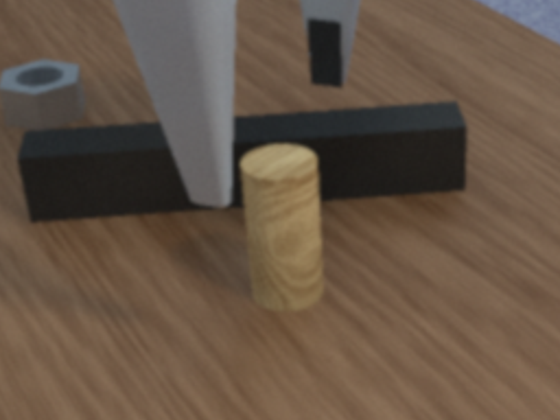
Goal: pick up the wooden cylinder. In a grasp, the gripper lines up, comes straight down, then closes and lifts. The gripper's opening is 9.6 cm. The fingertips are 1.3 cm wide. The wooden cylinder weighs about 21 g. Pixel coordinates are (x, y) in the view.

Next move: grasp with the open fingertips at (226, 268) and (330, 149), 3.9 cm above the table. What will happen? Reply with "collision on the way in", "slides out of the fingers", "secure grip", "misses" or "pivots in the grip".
secure grip
